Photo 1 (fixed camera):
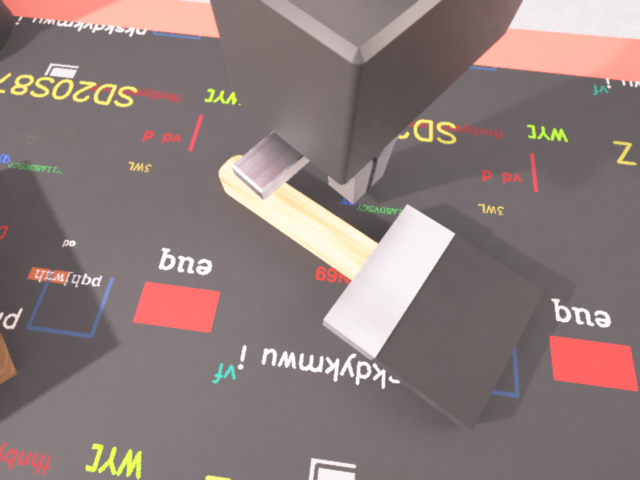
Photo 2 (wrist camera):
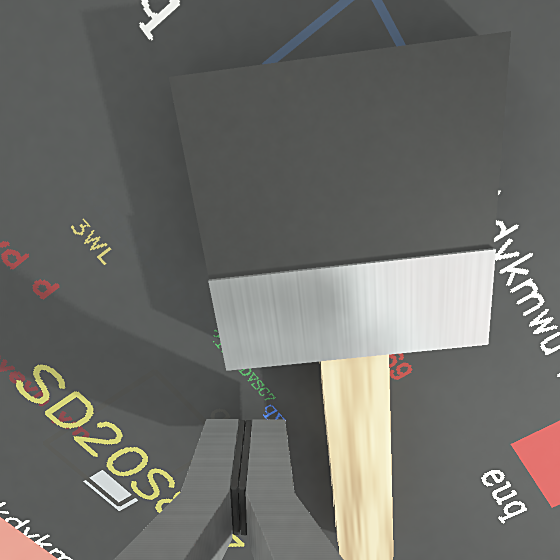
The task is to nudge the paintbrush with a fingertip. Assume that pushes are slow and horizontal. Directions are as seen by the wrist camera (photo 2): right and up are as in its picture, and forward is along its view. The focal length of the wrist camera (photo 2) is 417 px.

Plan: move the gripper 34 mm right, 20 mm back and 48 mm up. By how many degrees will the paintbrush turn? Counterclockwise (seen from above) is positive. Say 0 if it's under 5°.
0

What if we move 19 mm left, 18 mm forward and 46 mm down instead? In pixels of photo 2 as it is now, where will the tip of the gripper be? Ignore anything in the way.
[195, 554]

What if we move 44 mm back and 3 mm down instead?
[228, 544]
